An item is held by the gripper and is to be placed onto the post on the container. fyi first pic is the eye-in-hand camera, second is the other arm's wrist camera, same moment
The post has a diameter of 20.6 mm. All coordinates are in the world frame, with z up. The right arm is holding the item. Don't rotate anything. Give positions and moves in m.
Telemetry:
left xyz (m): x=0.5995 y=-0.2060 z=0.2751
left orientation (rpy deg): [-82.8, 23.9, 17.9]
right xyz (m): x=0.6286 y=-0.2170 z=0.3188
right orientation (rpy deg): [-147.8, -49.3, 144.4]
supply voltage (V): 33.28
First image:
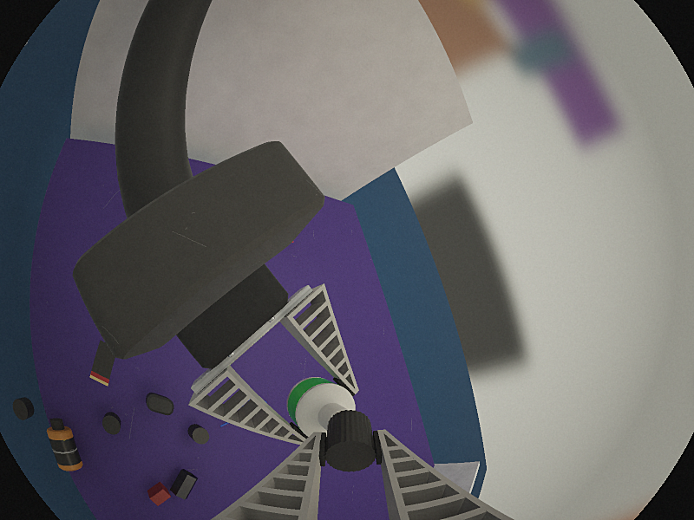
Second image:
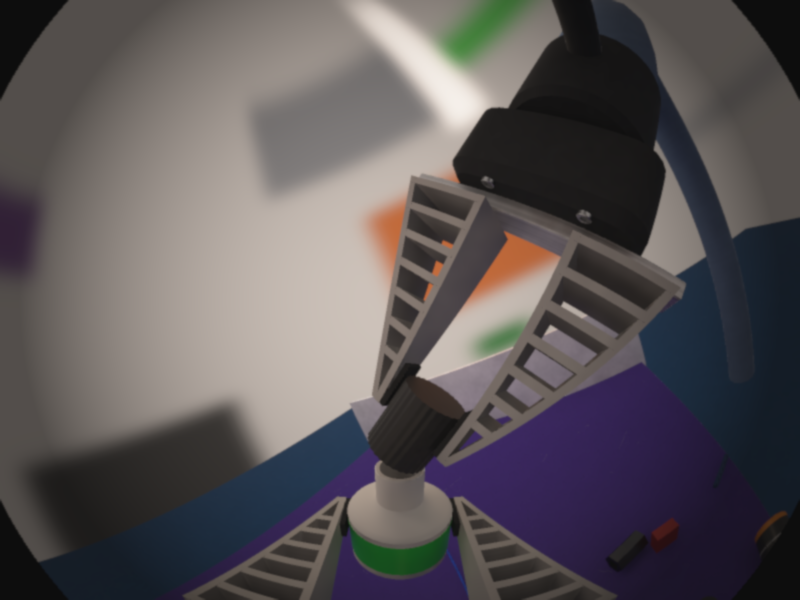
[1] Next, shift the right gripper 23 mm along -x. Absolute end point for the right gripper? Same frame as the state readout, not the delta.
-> x=0.6056 y=-0.2170 z=0.3188
